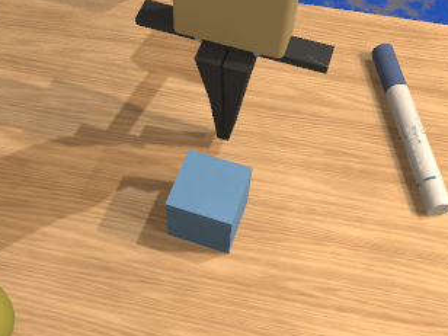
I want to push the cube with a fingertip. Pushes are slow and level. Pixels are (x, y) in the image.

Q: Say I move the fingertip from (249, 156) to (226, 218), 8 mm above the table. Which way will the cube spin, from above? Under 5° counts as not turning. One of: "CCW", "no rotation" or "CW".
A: CW
